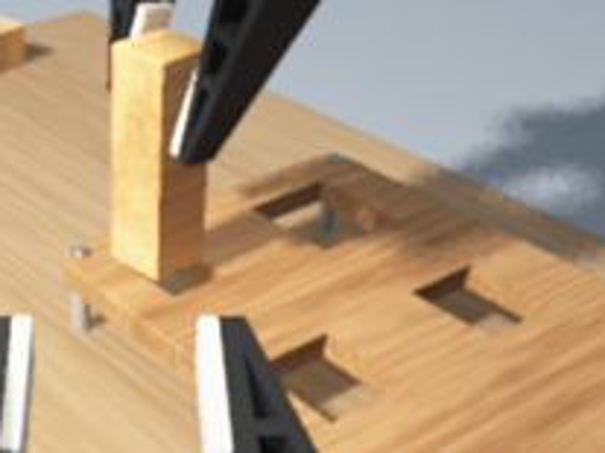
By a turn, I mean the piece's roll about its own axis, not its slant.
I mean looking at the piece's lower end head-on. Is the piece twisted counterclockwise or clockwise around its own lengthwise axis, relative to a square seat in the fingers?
clockwise
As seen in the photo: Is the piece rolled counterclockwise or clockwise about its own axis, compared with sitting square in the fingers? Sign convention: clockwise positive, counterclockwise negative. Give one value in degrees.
-8
